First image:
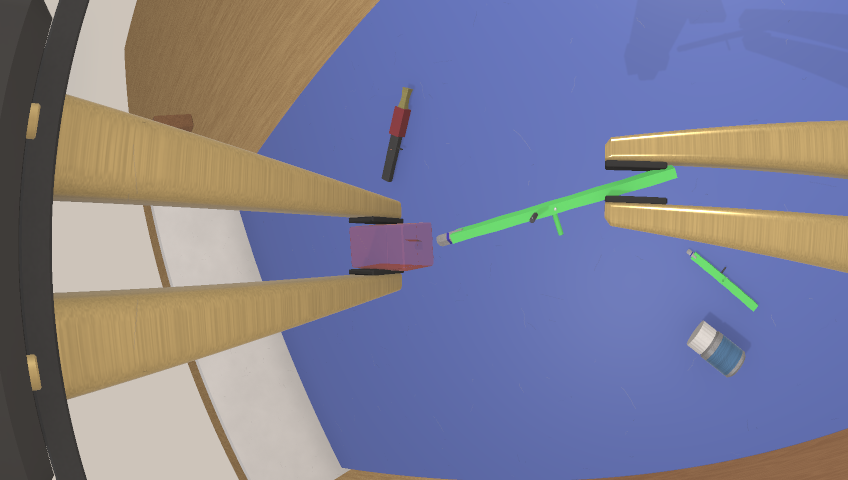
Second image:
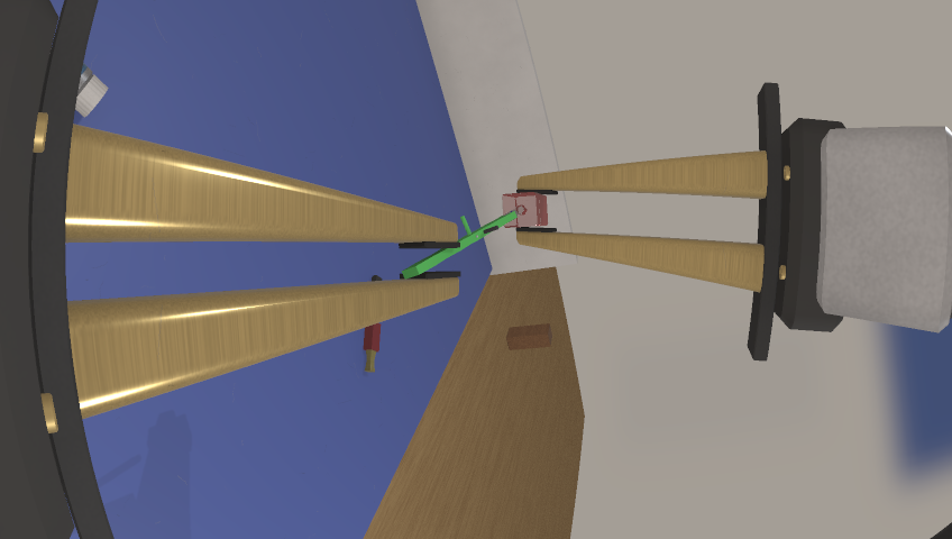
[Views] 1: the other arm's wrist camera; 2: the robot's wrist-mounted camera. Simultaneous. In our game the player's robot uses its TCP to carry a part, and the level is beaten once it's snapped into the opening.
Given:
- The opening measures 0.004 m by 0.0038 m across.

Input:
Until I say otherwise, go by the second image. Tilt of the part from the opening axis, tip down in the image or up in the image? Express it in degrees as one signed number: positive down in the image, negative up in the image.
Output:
-14
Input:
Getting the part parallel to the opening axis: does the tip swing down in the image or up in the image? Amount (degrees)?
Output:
Down, 14 degrees
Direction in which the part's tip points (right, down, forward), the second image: [0.48, -0.33, 0.81]
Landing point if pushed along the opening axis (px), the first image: [417, 241]
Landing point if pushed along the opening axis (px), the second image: [520, 213]
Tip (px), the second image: [515, 213]
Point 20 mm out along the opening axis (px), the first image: [475, 246]
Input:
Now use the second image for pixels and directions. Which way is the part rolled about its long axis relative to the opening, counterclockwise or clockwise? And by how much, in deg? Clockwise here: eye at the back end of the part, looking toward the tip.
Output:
Unclear from this view: somewhere between 8 degrees counterclockwise and 39 degrees counterclockwise. I'd look again from closer, or from another side.
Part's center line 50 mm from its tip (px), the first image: [612, 189]
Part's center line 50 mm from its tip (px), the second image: [443, 253]
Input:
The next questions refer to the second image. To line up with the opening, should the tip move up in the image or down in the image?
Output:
Up
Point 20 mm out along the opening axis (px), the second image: [505, 208]
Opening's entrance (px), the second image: [519, 209]
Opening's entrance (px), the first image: [418, 245]
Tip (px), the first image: [438, 241]
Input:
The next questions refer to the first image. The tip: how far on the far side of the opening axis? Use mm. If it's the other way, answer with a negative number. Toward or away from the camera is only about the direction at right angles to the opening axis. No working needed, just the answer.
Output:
-0.5
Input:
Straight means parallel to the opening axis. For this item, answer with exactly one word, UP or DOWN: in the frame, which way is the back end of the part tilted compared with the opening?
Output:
UP
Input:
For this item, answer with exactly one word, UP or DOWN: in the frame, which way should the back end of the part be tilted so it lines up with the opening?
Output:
DOWN
